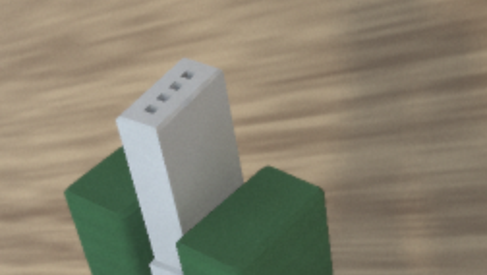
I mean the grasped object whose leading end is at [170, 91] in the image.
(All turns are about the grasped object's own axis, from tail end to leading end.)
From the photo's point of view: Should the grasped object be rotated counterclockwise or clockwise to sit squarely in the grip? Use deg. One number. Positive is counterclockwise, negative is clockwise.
-6
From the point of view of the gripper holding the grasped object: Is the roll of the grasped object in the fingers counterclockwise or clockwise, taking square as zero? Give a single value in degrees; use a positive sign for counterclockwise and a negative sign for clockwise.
-6
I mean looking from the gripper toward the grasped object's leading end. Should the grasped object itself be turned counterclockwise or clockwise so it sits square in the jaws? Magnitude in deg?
Counterclockwise, 6°
